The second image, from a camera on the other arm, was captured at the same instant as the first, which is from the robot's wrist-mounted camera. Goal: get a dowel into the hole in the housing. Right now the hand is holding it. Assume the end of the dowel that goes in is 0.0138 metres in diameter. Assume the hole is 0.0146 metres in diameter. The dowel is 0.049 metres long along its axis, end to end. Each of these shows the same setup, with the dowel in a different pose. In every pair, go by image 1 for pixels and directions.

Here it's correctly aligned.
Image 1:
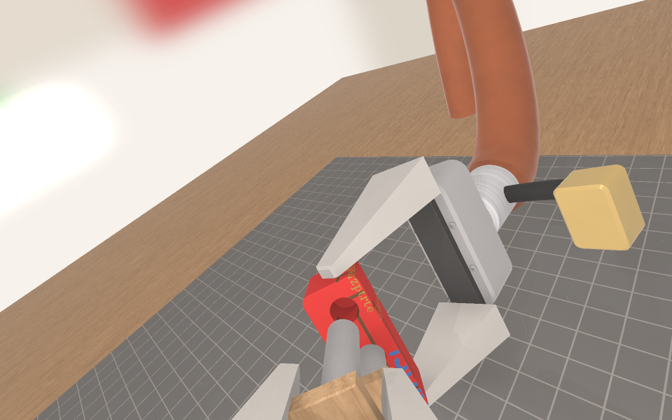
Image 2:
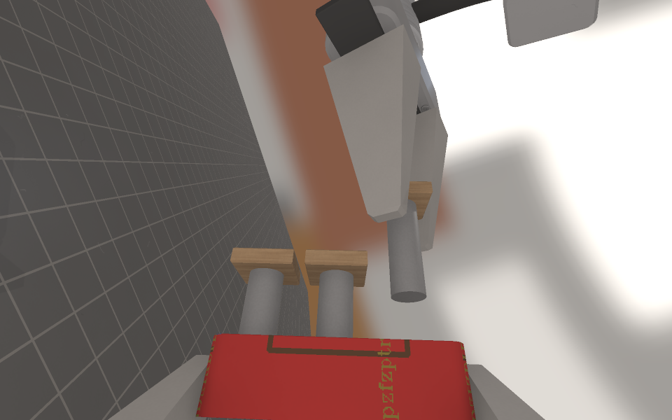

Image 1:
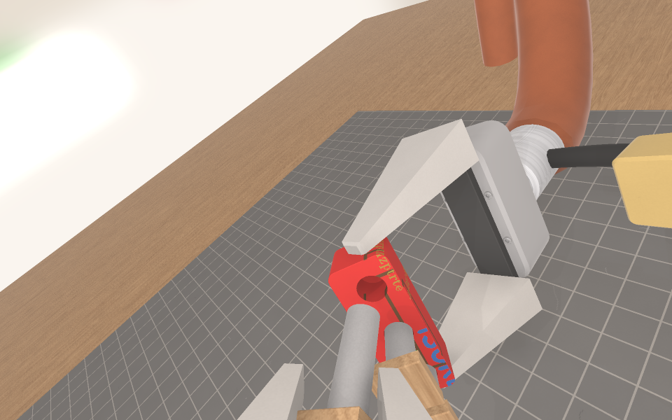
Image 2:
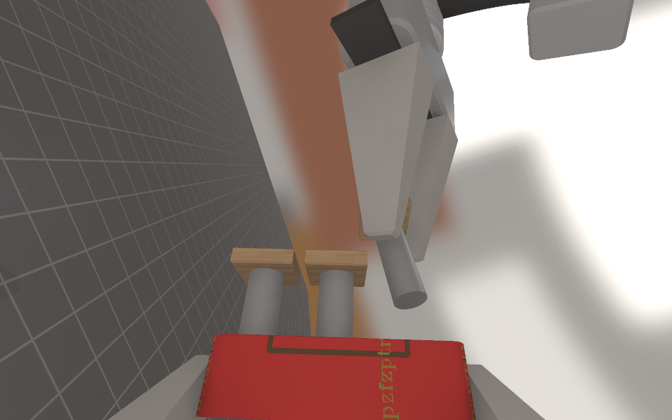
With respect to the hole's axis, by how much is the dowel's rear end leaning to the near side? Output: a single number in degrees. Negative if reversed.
-15
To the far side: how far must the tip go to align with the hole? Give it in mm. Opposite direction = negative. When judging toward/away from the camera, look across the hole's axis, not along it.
-0.4
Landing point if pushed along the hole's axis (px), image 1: (364, 289)

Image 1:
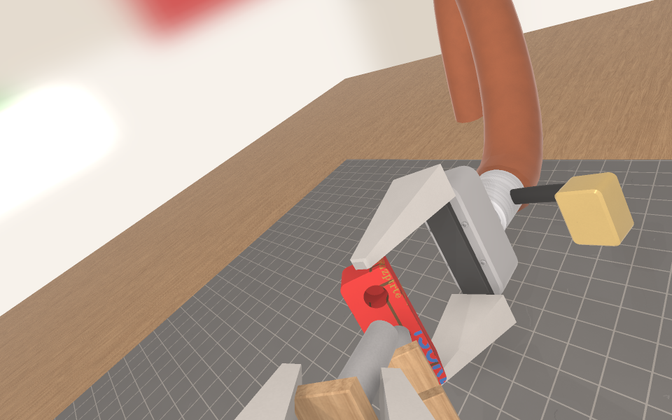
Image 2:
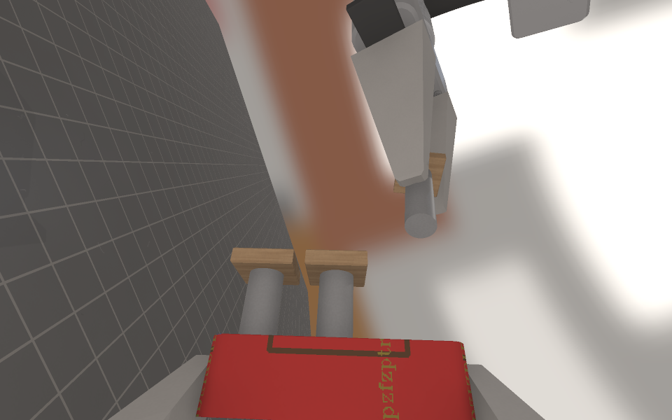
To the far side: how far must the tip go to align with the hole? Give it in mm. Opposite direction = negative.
+8.0
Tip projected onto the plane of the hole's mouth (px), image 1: (376, 284)

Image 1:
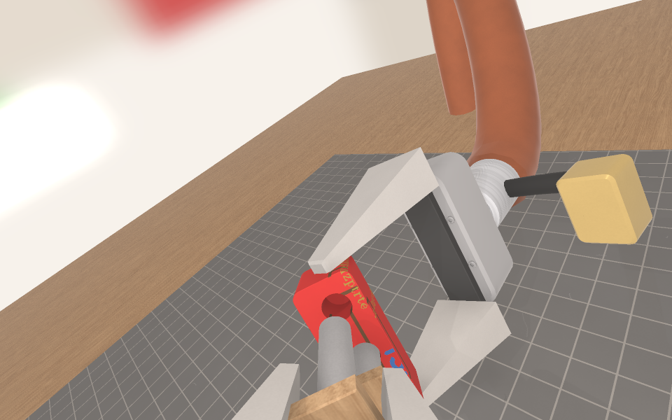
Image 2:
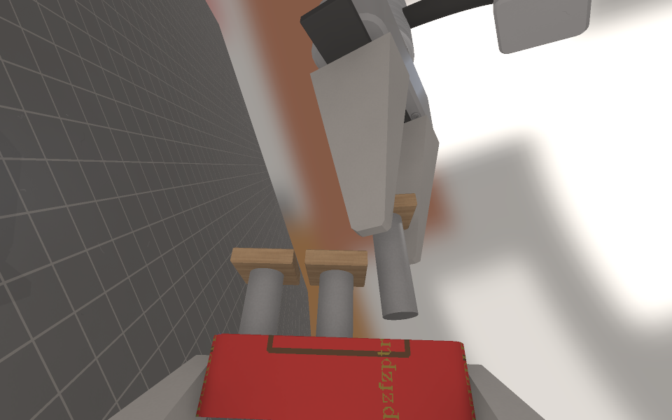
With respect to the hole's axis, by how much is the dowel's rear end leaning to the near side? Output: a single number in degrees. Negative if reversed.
-3
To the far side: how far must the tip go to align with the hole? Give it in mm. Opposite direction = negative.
-4.0
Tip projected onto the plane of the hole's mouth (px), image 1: (336, 315)

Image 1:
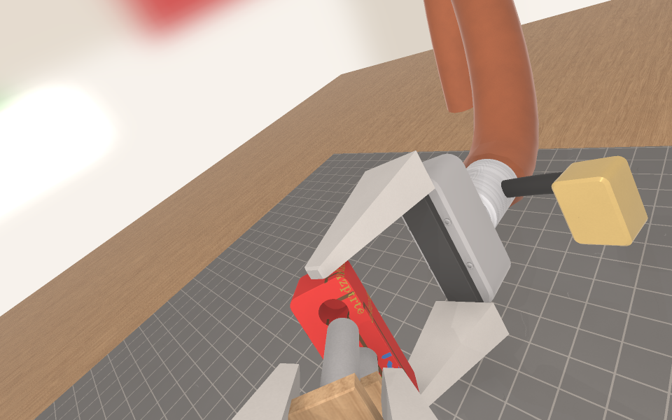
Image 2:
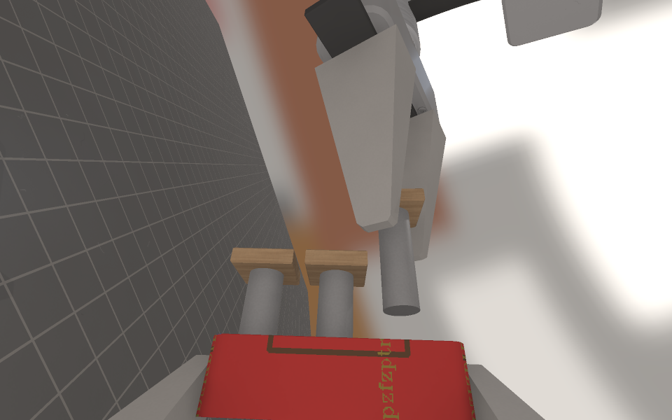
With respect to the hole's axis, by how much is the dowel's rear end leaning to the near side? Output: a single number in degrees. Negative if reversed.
-1
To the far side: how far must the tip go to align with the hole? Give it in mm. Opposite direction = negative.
-1.3
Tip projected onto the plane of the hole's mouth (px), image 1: (343, 316)
